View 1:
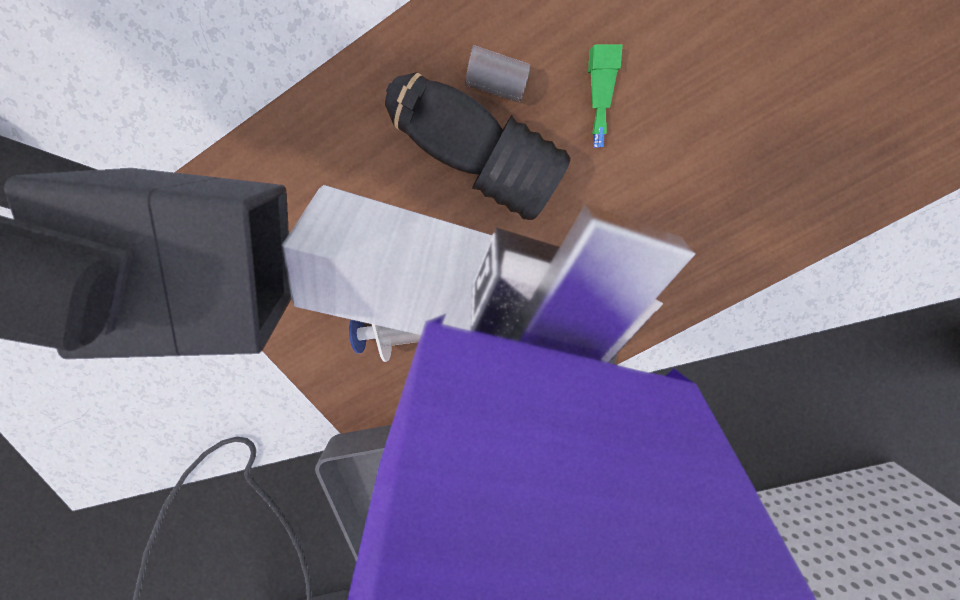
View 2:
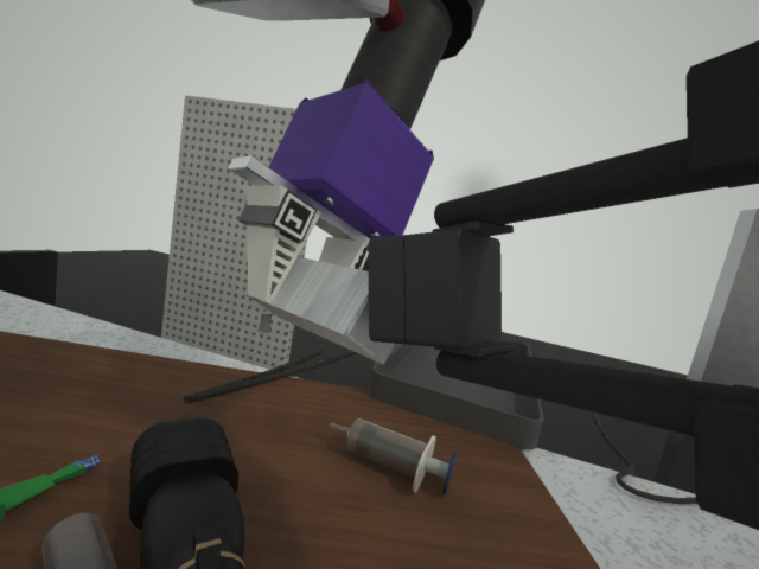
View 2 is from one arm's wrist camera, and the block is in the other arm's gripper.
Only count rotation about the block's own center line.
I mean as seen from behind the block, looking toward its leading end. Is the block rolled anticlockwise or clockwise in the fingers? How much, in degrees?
anticlockwise, 11°

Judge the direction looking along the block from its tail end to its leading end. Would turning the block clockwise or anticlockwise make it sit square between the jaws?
clockwise

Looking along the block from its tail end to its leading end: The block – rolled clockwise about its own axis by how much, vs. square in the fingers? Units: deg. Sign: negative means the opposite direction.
-11

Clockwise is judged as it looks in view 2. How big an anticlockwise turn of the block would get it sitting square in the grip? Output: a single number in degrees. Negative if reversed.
11
